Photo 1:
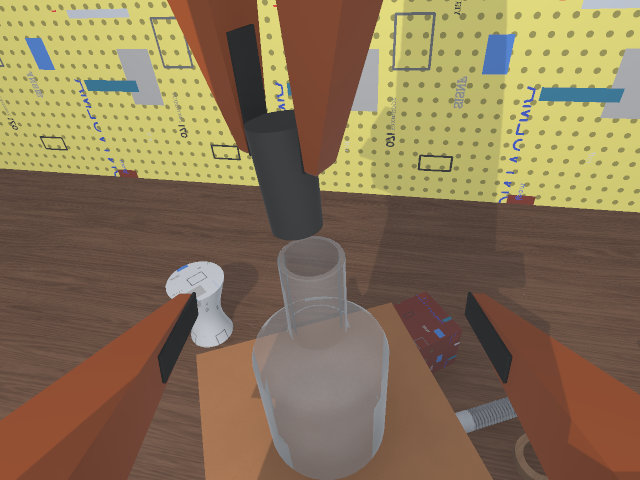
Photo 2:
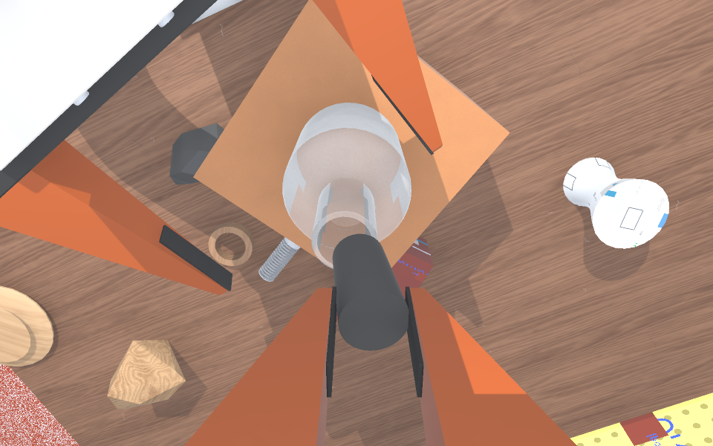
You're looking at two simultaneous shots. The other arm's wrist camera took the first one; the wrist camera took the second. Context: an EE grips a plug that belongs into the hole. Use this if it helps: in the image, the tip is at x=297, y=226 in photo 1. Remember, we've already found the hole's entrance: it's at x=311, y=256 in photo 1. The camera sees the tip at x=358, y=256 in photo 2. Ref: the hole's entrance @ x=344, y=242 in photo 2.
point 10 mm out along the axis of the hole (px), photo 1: x=308, y=233
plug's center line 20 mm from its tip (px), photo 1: x=287, y=170
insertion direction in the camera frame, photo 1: [0.06, 0.77, 0.63]
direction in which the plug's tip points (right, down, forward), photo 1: [0.13, 0.83, 0.54]
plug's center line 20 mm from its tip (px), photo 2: x=366, y=290
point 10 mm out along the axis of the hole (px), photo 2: x=343, y=255
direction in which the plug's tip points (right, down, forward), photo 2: [-0.12, -0.44, 0.89]
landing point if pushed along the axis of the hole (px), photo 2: x=358, y=242
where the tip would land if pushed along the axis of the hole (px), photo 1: x=300, y=251
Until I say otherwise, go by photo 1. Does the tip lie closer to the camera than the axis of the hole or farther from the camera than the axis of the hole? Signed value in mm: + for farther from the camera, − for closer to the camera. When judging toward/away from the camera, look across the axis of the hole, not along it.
+3
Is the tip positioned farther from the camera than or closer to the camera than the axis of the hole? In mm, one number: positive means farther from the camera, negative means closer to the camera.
+3
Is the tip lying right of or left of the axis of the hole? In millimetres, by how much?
3 mm left
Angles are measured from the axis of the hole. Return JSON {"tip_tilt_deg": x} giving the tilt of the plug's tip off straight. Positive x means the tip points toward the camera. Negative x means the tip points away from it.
{"tip_tilt_deg": 7}
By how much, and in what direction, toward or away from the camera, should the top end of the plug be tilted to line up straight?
7° toward the camera
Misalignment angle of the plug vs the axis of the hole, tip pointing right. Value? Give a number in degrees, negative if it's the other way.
+3
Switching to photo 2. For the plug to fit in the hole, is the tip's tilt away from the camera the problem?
No
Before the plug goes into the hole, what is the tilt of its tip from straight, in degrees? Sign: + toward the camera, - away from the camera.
+3°
